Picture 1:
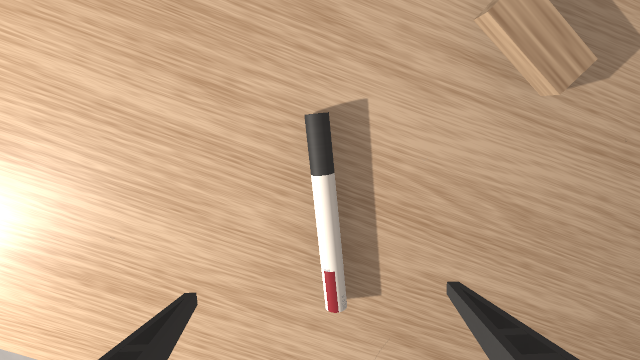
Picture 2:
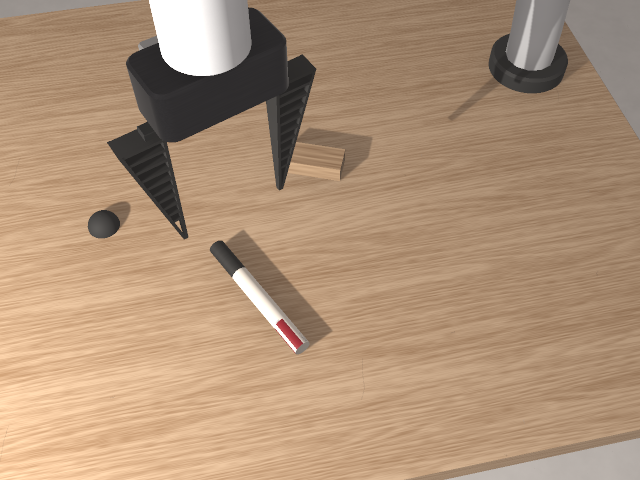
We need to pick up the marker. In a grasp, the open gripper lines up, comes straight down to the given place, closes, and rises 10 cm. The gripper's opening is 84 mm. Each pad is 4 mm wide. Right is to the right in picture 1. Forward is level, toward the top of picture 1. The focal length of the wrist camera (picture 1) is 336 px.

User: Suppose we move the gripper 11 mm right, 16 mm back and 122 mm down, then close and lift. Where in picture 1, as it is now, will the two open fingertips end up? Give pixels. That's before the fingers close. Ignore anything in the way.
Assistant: [274, 223] and [394, 219]

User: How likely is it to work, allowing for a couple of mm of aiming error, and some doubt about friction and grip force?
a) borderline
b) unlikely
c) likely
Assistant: c
